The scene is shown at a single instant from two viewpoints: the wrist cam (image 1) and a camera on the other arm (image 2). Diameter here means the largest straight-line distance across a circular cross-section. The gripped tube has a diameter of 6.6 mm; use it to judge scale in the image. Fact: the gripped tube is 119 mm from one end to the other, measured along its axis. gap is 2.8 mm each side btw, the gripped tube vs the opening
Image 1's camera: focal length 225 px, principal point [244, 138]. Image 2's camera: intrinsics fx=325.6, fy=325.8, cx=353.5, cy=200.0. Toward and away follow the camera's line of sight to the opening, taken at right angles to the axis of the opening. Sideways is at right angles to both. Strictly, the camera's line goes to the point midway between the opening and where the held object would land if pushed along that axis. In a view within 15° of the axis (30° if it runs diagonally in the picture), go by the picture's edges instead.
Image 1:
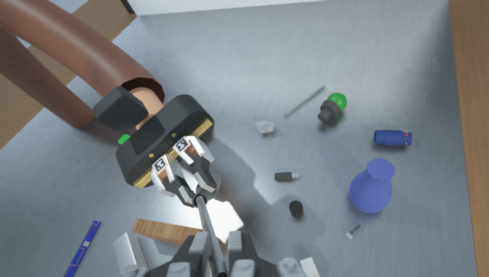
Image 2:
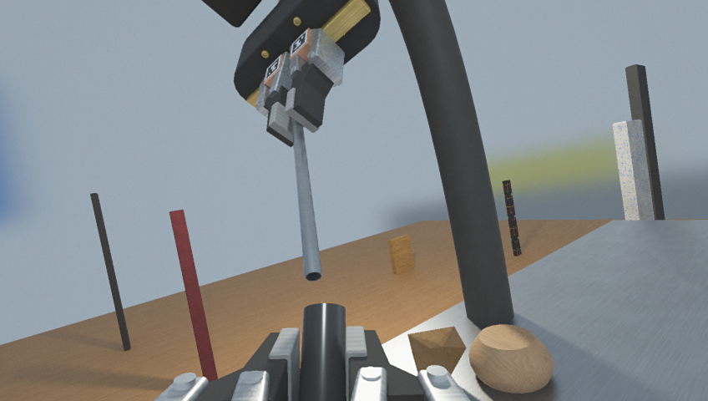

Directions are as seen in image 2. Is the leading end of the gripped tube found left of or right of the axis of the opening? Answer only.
left

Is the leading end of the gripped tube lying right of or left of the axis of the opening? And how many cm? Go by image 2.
left, 0.45 cm

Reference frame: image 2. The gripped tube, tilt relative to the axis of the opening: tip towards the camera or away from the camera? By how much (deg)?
towards, 10 degrees

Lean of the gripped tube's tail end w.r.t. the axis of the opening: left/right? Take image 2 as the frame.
left

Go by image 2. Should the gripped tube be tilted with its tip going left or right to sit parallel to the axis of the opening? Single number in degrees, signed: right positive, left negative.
-8

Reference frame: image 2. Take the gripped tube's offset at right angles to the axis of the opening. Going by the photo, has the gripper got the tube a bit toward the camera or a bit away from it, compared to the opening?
A bit toward the camera, 1.6 mm.
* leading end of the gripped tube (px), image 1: [199, 199]
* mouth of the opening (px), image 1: [199, 201]
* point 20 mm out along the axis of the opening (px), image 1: [196, 207]
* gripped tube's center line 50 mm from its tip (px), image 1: [205, 218]
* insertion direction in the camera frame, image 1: [-0.04, 0.02, 1.00]
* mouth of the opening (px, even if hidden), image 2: [324, 309]
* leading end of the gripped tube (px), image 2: [313, 276]
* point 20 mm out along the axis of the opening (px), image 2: [325, 258]
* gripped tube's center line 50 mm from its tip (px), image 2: [303, 186]
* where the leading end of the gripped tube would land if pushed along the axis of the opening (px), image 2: [312, 308]
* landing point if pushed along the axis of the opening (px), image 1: [201, 196]
